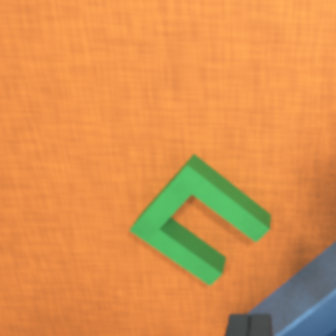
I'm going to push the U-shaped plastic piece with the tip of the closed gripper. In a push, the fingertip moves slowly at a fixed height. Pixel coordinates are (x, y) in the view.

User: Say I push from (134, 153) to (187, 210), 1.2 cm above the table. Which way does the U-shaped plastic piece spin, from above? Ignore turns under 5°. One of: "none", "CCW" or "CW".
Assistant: none
